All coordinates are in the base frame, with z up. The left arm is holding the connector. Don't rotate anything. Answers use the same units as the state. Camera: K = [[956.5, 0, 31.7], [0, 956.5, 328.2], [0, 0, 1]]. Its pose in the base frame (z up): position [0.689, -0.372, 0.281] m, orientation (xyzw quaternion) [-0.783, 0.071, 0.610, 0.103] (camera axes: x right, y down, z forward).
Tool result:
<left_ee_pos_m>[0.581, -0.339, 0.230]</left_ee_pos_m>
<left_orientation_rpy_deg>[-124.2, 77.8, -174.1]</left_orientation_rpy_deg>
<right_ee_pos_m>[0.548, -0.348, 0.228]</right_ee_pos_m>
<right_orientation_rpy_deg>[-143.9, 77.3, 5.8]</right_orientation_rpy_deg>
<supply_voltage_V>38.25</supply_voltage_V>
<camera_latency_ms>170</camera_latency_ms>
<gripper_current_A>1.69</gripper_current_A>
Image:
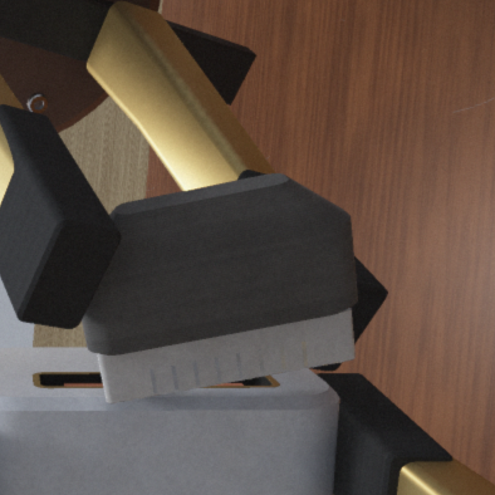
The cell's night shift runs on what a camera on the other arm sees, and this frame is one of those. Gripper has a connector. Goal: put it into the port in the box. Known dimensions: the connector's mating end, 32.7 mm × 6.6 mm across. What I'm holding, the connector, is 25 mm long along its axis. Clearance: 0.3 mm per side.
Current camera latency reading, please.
170 ms
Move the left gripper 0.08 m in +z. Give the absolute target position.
[0.581, -0.339, 0.310]
